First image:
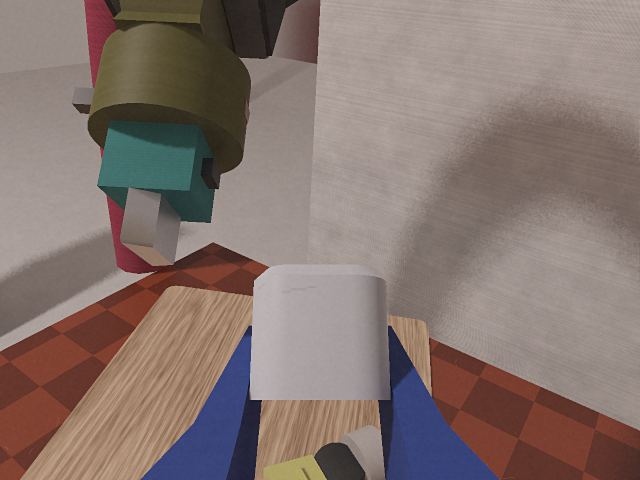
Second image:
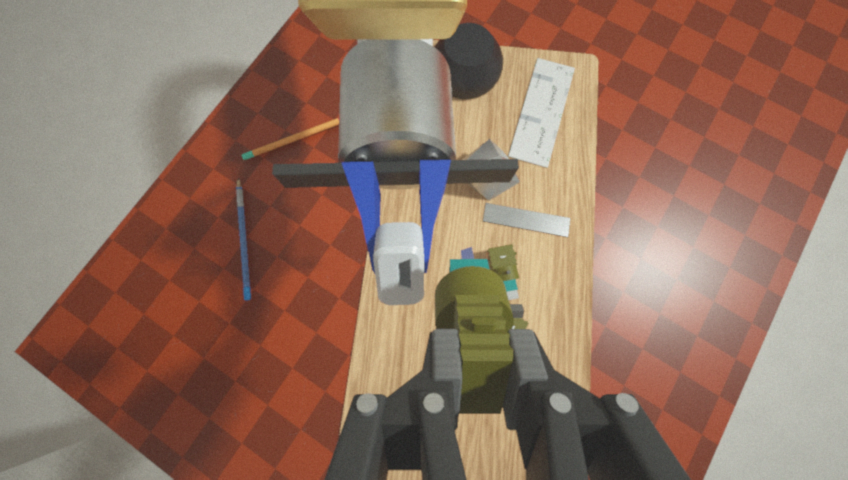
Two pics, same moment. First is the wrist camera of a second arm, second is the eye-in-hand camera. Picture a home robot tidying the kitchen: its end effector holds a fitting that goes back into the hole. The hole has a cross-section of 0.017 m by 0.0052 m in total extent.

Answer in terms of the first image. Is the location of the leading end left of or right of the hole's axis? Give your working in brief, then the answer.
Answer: Leading end at (150, 256), hole at (307, 281)
Gap along the axis ≈ 2.3 mm
Pushed straight in, it lands at (149, 269)
Its miss has a component of 158.6 px left
Scale that way ≈ 5.89 px/mm
Offset = 158.6 / 5.89 = 26.9 mm
Final answer: Left
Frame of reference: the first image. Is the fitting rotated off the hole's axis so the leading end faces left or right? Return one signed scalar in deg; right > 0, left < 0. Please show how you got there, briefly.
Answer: Leading end at (150, 256)
50 mm back along its center line: (190, 6)
If it were straight, that would be at (176, 9)
The difference has a component of 14.4 px right
At about 5.34 px/mm, that's 14.4 / 5.34 = 2.7 mm
Its tail end leans asin(2.7 / 50) = 3° that way, so its leading end points left
Final answer: -3
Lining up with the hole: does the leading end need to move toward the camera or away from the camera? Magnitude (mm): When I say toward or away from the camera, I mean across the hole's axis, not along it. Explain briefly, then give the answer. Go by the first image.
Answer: The first image: leading end at (150, 256), hole at (307, 281)
The second image: leading end at (465, 261), hole at (404, 275)
Let g be the gap along the axis, d the offset away from the first image's camera, and s the offset to the right in the first image
s ≈ -26.9 mm
In the first image it looks 4.1 mm out along the axis: 0.98 g - 0.22 d - 0.03 s = 4.1
In the second image it looks -5.8 mm out along the axis: 0.66 g + 0.73 d + 0.16 s = -5.8
Solving: g = 2.4 mm, d = -4.2 mm
Final answer: Away, 4.2 mm
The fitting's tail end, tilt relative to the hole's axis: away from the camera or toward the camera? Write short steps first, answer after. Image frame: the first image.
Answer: Leading end at (150, 256)
50 mm back along its center line: (190, 6)
If it were straight, that would be at (176, 9)
The difference has a component of 5.0 px toward the camera
At about 3.77 px/mm, that's 5.0 / 3.77 = 1.3 mm
Its tail end leans asin(1.3 / 50) = 1° that way, so its leading end points away from the camera
Final answer: Toward
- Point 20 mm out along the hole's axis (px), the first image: (308, 180)
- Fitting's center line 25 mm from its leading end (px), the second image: (471, 304)
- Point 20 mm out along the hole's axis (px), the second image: (404, 309)
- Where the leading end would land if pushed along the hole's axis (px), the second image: (464, 257)
